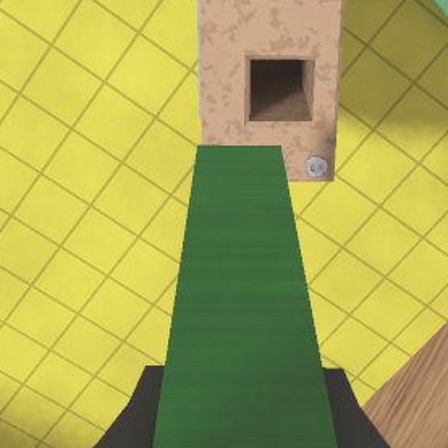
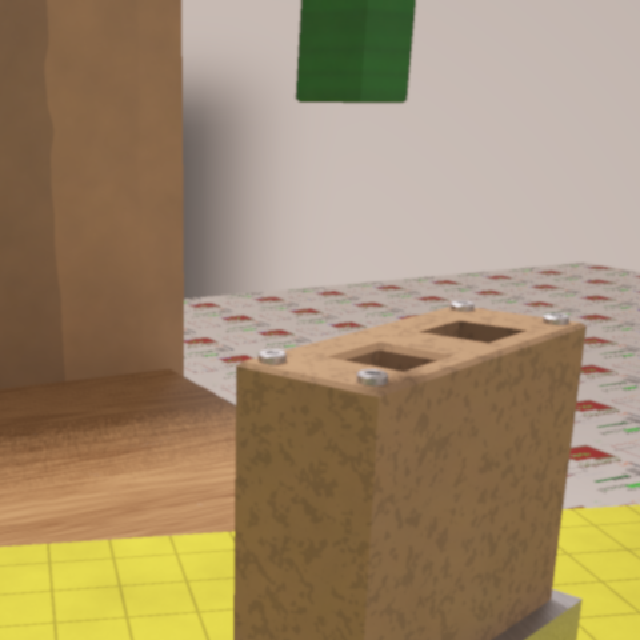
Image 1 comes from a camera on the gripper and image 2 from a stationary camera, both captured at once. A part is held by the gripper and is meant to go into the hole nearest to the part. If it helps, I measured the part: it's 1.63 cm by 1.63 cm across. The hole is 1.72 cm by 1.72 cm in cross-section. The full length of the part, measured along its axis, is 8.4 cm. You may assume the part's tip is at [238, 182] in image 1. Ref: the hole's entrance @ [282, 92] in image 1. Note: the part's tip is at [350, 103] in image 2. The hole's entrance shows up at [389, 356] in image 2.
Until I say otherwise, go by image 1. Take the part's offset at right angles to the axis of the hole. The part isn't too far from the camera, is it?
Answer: Yes, it is.

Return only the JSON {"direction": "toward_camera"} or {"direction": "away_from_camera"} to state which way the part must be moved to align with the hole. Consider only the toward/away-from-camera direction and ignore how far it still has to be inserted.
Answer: {"direction": "toward_camera"}

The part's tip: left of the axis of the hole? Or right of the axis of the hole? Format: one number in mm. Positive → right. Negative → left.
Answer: -10.9

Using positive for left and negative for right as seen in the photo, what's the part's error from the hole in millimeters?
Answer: +10.9 mm

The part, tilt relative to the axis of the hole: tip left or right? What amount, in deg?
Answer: 1° left

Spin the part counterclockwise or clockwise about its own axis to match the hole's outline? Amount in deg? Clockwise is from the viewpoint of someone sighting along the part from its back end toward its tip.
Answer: 0°
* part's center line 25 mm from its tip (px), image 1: [239, 238]
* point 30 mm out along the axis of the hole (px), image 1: [287, 128]
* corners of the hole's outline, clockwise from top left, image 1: [250, 60], [315, 60], [312, 123], [249, 122]
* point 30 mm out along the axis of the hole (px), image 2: [398, 216]
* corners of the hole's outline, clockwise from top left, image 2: [334, 356], [379, 343], [445, 355], [401, 369]
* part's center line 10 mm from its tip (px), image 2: [354, 50]
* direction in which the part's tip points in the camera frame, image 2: [-0.01, 0.94, 0.35]
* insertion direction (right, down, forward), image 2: [0.02, 0.94, 0.35]
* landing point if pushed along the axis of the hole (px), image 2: [339, 351]
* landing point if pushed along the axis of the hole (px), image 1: [241, 106]
